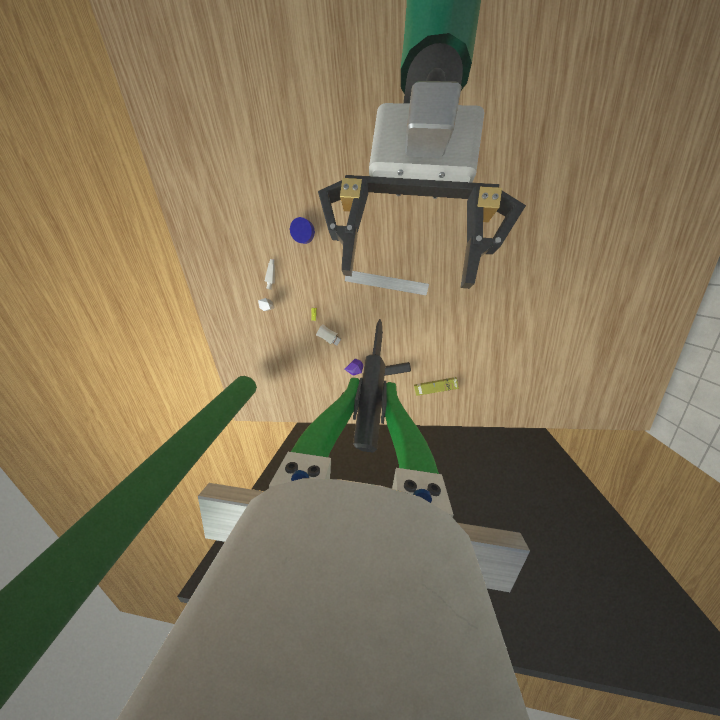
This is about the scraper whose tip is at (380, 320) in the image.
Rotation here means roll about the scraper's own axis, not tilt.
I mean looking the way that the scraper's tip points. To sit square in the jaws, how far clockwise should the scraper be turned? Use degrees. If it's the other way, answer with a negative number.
19
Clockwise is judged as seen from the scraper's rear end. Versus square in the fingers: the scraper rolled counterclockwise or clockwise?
Counterclockwise
